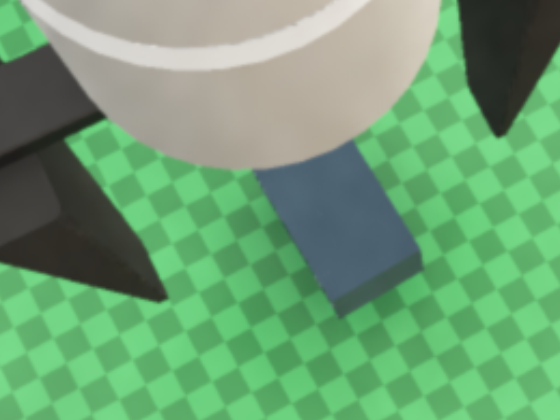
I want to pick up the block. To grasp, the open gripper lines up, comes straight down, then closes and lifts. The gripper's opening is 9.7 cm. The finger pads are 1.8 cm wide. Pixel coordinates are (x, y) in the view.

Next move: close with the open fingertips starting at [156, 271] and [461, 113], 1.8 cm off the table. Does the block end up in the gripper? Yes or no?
Yes
